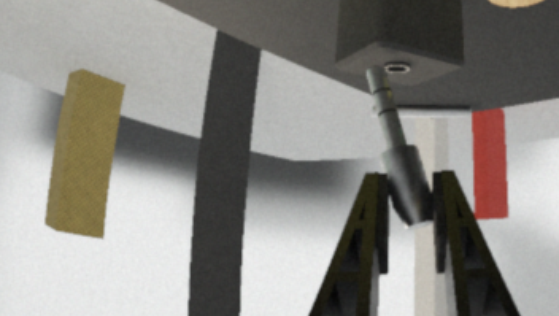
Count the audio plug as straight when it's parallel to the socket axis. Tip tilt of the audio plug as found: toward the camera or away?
As found, the tip is tilted 13° away from the camera.
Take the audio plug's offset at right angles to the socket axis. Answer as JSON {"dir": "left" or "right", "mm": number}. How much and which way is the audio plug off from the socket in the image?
{"dir": "left", "mm": 7.1}
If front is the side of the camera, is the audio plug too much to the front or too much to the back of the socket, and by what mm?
Too much to the front, 8.4 mm.
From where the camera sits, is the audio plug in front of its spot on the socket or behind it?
in front
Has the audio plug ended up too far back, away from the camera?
No
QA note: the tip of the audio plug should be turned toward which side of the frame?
Right
